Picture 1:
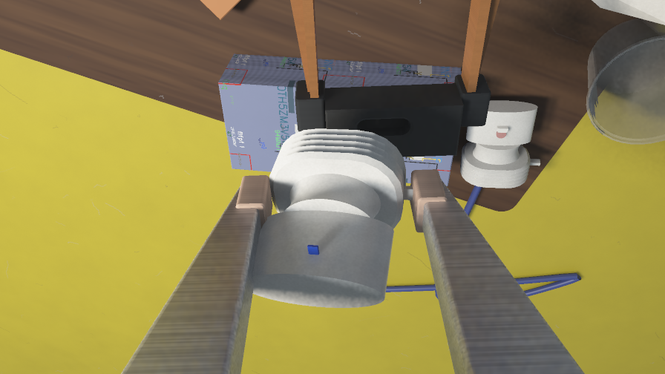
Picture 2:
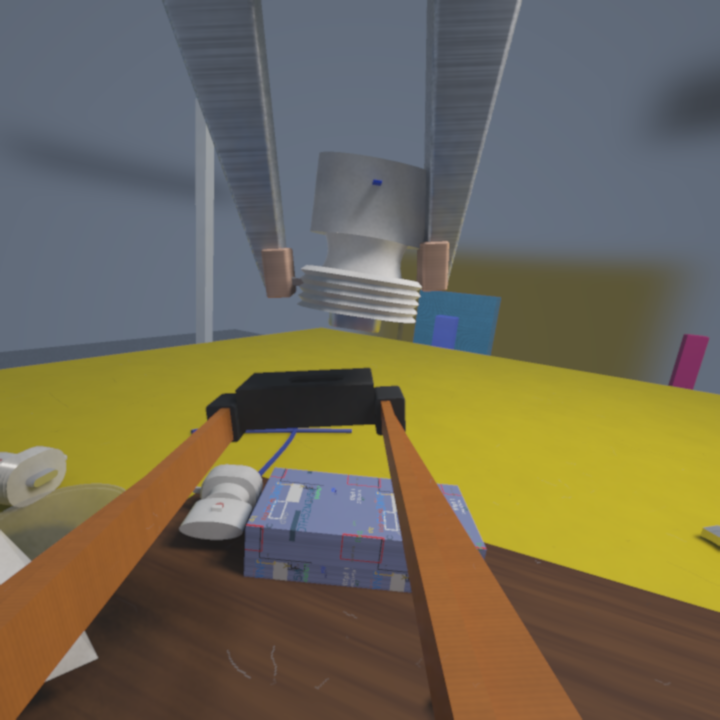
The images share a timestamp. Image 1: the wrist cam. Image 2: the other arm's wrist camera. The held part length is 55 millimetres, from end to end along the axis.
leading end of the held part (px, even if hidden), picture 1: [344, 162]
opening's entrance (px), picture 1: [383, 129]
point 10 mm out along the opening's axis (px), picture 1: [386, 145]
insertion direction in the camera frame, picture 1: [-0.01, -0.65, 0.76]
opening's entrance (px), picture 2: [317, 378]
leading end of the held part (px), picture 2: [353, 328]
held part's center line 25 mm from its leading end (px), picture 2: [364, 258]
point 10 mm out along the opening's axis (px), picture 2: [315, 352]
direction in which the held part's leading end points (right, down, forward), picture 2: [-0.15, 0.97, 0.21]
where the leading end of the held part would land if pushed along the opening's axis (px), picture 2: [356, 376]
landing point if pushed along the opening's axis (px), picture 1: [343, 131]
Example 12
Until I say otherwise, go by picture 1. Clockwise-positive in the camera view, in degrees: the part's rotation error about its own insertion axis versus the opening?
-3°
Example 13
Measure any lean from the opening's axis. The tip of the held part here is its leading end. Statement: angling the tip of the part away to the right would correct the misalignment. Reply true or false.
false
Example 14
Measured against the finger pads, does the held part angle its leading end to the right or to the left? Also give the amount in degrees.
right, 11°
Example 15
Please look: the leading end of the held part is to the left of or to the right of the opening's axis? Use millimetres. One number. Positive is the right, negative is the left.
-14.6
